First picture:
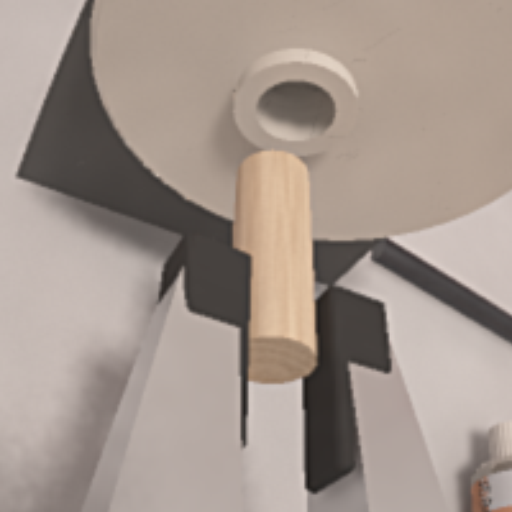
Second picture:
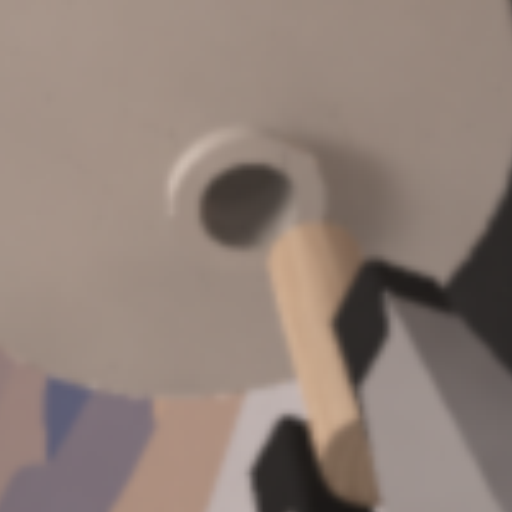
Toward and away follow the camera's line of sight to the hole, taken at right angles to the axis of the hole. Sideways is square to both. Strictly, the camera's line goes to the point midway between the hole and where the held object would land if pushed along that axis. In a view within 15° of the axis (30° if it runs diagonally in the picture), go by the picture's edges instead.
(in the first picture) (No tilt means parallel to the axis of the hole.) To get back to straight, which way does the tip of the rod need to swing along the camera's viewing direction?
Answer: Toward the camera

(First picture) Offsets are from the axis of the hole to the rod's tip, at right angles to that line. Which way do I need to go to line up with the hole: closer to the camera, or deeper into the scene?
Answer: Closer to the camera.

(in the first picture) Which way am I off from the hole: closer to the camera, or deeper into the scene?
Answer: Deeper into the scene.

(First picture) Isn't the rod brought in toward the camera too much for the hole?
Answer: No

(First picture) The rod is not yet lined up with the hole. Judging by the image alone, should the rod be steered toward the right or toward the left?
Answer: Toward the right

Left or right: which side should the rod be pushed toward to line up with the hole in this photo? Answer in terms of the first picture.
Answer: right

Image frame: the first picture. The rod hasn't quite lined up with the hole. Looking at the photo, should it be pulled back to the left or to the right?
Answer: It should be pulled back to the right.
